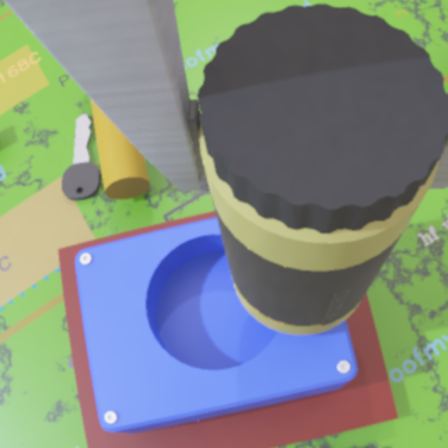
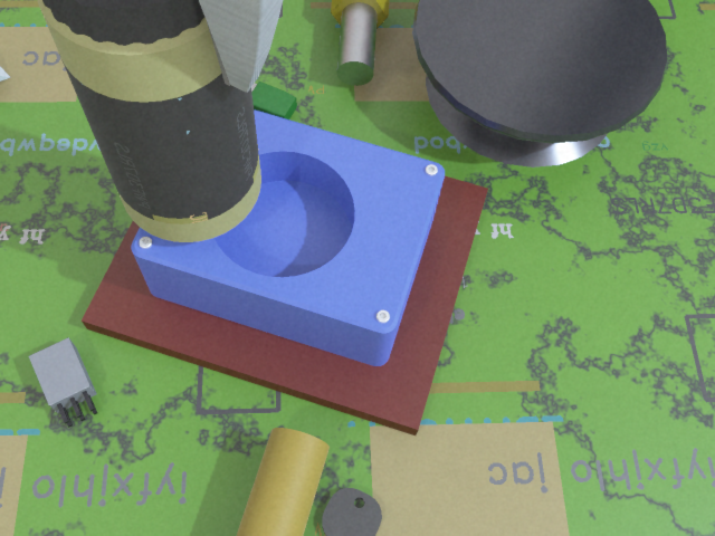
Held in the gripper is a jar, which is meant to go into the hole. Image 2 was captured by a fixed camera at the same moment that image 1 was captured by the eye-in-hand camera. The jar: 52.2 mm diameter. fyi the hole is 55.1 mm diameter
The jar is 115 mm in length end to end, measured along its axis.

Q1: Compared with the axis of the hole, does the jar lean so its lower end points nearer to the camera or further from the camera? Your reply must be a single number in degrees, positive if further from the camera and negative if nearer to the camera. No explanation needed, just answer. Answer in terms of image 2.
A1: 0
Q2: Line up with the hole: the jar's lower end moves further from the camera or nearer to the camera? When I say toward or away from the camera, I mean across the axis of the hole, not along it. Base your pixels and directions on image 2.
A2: Nearer
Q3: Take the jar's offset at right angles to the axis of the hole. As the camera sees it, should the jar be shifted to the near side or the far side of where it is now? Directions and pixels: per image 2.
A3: the near side
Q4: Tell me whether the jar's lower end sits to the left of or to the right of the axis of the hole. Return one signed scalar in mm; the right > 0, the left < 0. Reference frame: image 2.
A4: -31.6
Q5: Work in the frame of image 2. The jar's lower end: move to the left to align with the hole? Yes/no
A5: No
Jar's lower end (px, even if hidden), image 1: (300, 269)
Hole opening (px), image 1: (214, 300)
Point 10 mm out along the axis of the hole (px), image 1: (211, 293)
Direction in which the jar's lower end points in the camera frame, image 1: [0.01, 0.18, 0.98]
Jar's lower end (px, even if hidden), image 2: (191, 183)
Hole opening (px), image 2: (282, 211)
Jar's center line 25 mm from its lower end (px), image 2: (181, 145)
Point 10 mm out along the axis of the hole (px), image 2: (281, 198)
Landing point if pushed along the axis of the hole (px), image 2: (194, 192)
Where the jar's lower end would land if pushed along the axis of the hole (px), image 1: (299, 274)
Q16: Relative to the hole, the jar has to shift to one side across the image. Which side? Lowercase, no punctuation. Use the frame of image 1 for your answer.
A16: left
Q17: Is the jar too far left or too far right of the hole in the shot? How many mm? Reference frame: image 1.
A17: Right, 34.1 mm
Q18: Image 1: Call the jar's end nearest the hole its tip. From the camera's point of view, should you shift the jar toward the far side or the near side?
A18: The near side
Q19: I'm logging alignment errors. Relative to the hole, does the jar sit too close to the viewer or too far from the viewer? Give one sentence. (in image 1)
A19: It sits too far from the viewer.
